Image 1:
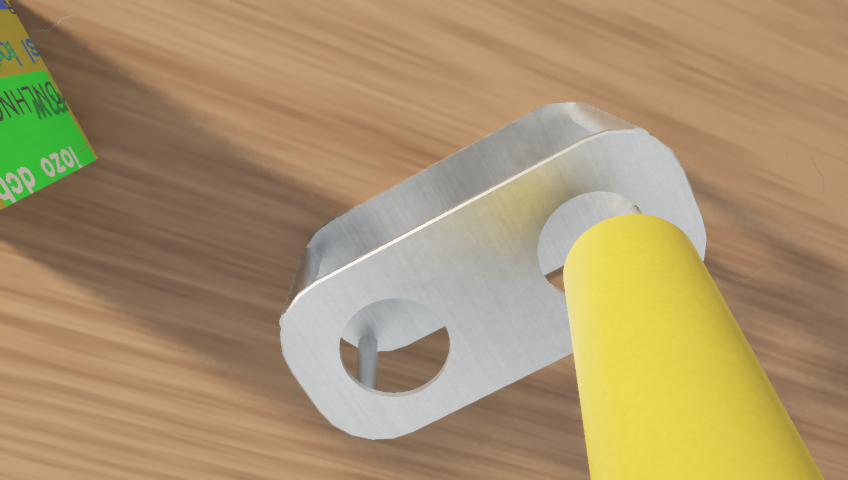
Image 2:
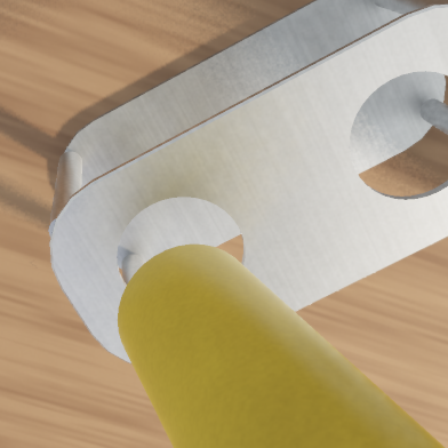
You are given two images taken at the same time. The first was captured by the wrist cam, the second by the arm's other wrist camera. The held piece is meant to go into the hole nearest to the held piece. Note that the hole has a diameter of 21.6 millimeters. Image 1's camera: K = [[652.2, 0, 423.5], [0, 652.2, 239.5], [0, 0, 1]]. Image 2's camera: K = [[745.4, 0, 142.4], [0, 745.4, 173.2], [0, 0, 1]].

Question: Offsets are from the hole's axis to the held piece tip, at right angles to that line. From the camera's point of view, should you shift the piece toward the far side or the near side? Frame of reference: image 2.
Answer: The near side
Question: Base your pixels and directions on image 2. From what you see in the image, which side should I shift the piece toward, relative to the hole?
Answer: The right
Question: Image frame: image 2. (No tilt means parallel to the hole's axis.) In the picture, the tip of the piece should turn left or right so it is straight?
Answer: right
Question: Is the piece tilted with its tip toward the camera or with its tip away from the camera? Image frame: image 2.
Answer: It's tilted 4° with its tip away from the camera.
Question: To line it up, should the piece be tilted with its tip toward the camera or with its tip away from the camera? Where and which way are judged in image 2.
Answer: Tilt it 4° with its tip toward the camera.
